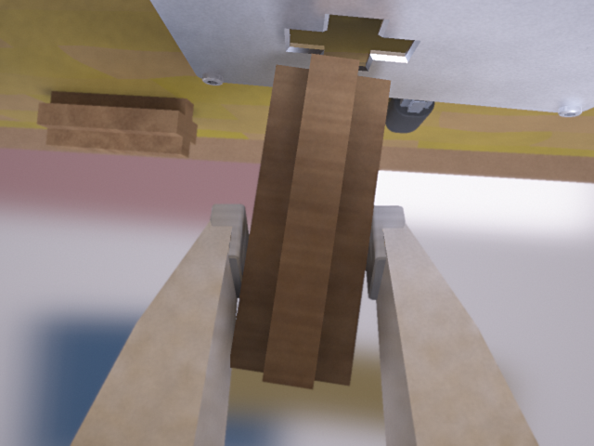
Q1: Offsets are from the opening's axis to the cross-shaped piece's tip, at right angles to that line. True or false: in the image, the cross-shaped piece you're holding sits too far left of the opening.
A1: True
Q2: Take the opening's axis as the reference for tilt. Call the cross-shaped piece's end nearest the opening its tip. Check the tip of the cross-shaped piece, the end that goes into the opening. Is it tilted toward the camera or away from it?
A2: Away from it
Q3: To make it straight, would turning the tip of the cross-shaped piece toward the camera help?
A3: Yes
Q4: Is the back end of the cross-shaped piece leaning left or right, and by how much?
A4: Left, 3°
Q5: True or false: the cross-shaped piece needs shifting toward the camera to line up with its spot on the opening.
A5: True
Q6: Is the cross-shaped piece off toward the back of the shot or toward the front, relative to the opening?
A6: Toward the back
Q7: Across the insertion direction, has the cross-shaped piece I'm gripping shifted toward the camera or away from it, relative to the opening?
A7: It has shifted away from the camera.
